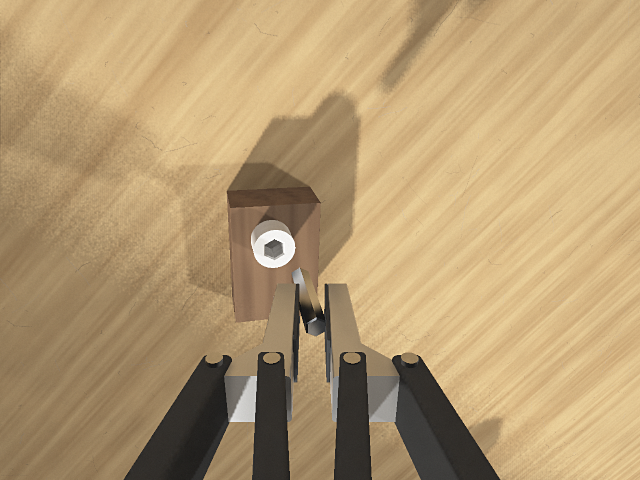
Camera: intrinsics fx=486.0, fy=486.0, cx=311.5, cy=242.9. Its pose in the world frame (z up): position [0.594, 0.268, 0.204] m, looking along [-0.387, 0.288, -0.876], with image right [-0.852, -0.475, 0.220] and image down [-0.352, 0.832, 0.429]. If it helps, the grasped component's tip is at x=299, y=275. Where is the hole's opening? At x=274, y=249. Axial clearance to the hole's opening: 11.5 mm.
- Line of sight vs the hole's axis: 28 degrees
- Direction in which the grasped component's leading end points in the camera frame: [-0.18, -0.43, 0.88]
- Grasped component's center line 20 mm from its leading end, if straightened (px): x=310, y=303
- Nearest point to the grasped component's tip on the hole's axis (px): x=279, y=262
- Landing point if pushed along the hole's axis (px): x=294, y=262
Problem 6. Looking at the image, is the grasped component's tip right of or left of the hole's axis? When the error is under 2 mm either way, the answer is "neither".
Right
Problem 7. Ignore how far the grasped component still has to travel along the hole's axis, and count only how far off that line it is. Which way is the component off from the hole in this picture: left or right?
right
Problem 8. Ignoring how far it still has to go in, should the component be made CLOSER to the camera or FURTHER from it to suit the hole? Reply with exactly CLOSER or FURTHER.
CLOSER
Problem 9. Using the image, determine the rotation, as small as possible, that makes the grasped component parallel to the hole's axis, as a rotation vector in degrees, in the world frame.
[1, -2, 0]
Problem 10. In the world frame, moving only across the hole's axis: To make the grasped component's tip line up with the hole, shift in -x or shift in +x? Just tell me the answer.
+x
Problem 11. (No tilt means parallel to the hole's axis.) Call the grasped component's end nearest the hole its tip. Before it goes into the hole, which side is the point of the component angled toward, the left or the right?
It's angled toward the right.
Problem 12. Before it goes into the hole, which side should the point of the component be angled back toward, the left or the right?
It should be angled back toward the left.
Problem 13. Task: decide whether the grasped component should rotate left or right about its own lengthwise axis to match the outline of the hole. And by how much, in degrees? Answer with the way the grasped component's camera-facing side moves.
1 degree right
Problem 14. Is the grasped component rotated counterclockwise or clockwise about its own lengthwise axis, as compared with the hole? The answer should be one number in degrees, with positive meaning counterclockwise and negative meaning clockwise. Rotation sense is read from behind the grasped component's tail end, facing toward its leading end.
1
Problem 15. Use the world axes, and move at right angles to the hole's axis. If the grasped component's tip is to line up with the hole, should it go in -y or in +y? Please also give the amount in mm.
2.1 mm -y
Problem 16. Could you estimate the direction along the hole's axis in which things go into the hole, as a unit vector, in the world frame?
[0.00, 0.00, -1.00]
